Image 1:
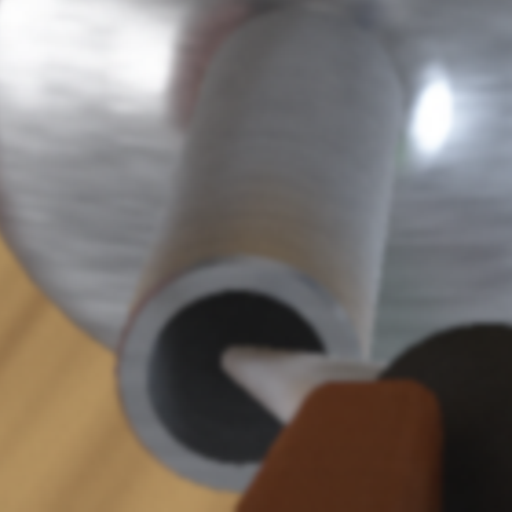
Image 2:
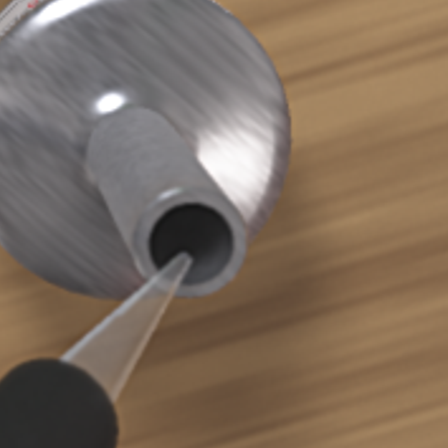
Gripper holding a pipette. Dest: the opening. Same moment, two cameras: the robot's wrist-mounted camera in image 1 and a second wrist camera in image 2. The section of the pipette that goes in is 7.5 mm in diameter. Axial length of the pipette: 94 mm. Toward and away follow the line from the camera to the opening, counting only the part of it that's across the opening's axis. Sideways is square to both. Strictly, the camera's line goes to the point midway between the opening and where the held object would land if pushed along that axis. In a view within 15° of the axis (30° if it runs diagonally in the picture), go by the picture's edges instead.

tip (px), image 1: [236, 360]
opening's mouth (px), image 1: [238, 377]
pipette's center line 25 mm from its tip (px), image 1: [344, 408]
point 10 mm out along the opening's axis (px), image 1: [222, 450]
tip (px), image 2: [184, 259]
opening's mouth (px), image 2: [191, 244]
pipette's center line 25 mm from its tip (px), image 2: [126, 331]
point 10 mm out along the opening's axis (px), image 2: [206, 268]
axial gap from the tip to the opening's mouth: 1.9 mm
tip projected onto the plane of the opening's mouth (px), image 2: [181, 255]
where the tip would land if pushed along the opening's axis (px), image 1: [239, 347]

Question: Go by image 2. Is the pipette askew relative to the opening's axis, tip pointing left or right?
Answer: right

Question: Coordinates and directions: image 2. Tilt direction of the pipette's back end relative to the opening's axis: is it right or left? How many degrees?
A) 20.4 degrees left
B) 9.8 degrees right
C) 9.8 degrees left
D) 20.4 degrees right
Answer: A

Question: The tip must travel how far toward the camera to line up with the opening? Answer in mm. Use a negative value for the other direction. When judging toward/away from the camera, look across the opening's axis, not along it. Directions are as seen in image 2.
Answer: 0.6

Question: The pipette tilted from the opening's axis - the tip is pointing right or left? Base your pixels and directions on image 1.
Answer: left

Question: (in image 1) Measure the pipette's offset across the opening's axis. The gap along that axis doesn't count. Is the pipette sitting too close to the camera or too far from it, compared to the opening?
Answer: Too close

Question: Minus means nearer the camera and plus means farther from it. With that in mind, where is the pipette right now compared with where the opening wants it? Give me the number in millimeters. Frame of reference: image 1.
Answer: -1.7 mm
